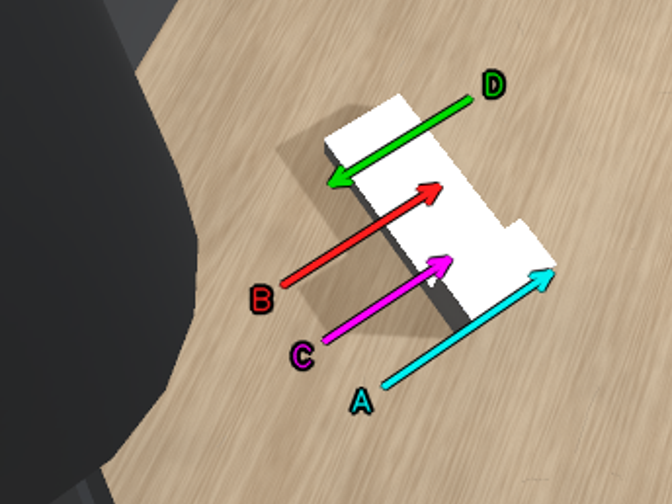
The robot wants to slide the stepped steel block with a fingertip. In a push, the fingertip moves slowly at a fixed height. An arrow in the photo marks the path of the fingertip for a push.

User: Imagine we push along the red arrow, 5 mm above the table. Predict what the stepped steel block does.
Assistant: It slides, and turns clockwise by about 35° (seen from above).

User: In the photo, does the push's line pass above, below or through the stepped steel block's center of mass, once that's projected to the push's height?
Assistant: Above it

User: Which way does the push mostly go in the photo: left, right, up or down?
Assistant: right

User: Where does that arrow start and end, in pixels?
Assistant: From (283, 284) to (437, 187)
